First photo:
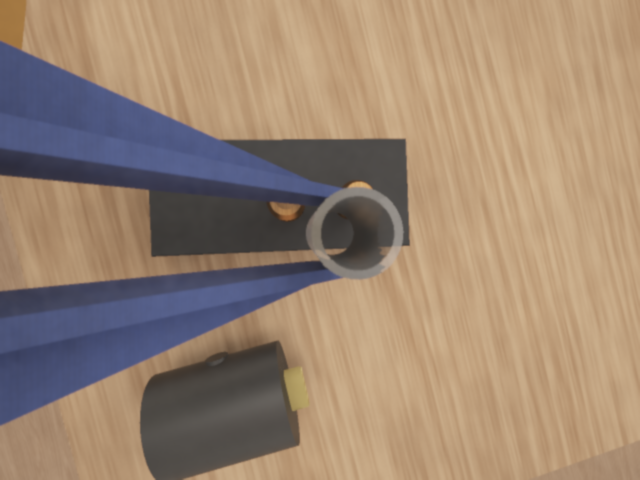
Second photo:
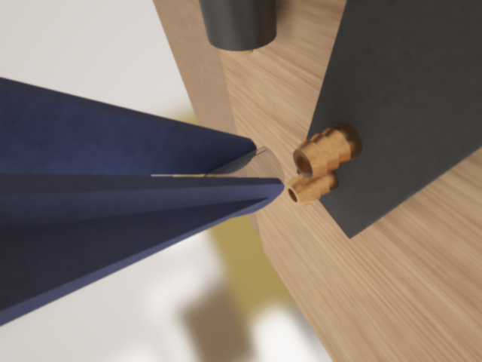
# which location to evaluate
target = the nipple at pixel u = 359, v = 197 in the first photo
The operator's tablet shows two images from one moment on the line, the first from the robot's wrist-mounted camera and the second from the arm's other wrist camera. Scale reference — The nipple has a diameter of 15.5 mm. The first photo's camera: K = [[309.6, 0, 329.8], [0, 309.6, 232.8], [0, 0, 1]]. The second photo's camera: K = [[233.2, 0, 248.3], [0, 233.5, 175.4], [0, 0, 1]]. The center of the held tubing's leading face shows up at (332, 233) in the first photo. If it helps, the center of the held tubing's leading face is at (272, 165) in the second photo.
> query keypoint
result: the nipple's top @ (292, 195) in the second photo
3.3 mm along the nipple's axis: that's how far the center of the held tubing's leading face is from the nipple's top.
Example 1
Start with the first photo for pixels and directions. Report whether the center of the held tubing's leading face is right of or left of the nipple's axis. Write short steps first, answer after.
Leading end at (332, 233), nipple at (359, 197)
Gap along the axis ≈ 3.3 mm
Pushed straight on, it lands at (331, 233)
Its miss has a component of 28.0 px left
Scale that way ≈ 2.56 px/mm
Offset = 28.0 / 2.56 = 10.9 mm
So: Left
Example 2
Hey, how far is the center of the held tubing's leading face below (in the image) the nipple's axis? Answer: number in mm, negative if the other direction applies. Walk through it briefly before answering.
Leading end at (332, 233), nipple at (359, 197)
Gap along the axis ≈ 3.3 mm
Pushed straight on, it lands at (331, 233)
Its miss has a component of 36.0 px down in the image
Scale that way ≈ 2.59 px/mm
Offset = 36.0 / 2.59 = 13.9 mm
So: 13.9
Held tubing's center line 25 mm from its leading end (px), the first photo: (341, 233)
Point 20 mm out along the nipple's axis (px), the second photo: (256, 215)
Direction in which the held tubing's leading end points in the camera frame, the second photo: [0.87, -0.45, 0.22]
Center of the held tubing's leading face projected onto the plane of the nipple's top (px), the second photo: (278, 162)
